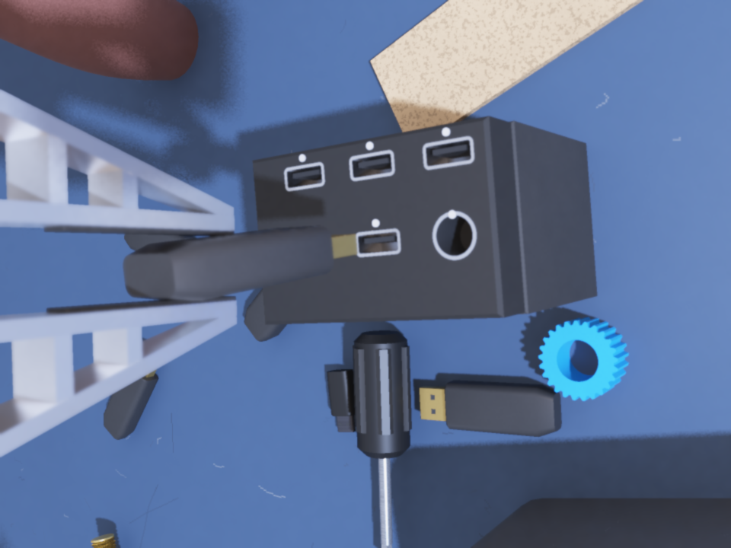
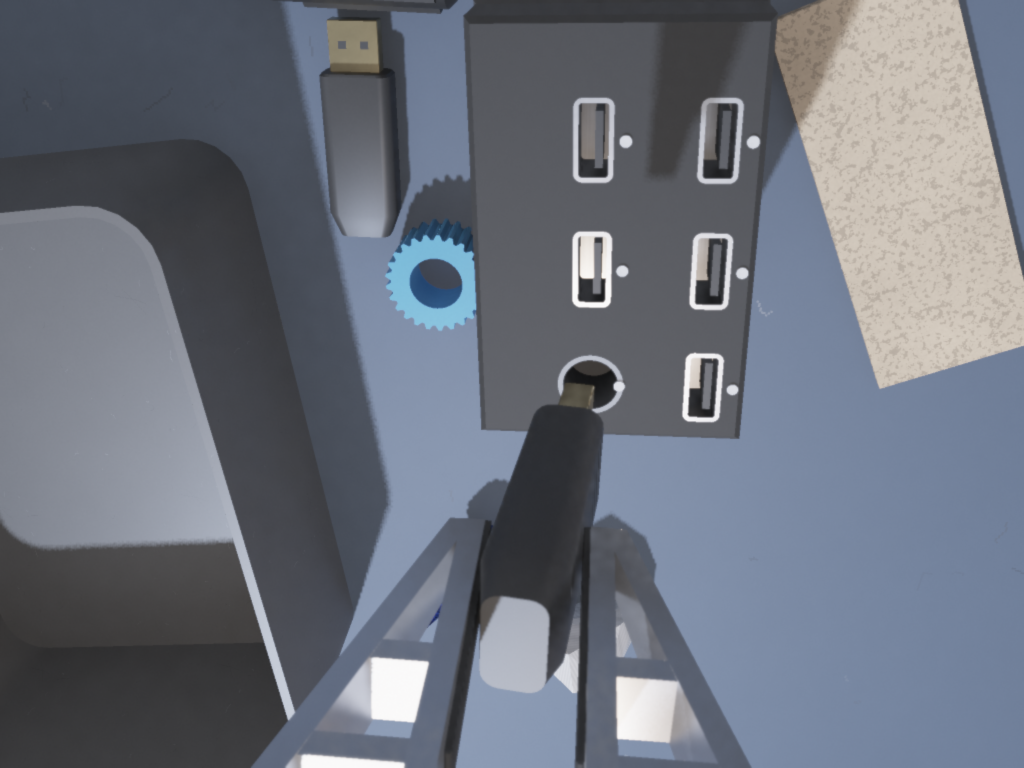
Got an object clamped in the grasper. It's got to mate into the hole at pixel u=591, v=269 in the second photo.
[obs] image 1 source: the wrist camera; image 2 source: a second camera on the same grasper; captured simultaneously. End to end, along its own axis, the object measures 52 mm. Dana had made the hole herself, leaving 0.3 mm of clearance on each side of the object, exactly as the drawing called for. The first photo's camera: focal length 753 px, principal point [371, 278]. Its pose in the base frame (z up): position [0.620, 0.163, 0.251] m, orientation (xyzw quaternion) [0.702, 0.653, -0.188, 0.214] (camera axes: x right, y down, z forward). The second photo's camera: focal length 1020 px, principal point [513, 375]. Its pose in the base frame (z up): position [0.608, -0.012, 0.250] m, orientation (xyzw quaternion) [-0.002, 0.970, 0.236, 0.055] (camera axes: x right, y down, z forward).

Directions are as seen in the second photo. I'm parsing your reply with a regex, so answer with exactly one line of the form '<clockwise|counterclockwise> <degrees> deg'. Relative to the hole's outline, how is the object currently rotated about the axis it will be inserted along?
clockwise 3 deg
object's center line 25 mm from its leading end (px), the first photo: [259, 257]
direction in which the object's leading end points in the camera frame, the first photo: [0.56, -0.14, 0.82]
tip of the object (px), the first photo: [335, 244]
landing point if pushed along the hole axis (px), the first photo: [412, 242]
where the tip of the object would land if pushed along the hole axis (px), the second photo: [587, 325]
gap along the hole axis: 34.5 mm
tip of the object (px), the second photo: [577, 418]
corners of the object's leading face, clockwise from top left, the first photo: [313, 235], [356, 233], [358, 254], [315, 255]
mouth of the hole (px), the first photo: [377, 243]

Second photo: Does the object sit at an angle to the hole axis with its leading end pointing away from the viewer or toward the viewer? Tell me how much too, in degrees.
away, 1°
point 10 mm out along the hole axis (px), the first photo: [357, 243]
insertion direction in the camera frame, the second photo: [0.11, -0.46, 0.88]
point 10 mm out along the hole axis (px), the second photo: [589, 291]
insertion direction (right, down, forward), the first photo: [0.54, -0.06, 0.84]

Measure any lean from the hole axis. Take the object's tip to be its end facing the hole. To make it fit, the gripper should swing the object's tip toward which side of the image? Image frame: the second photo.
Left

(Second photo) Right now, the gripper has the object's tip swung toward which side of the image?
Right

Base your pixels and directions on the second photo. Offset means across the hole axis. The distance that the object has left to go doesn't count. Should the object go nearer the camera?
Yes
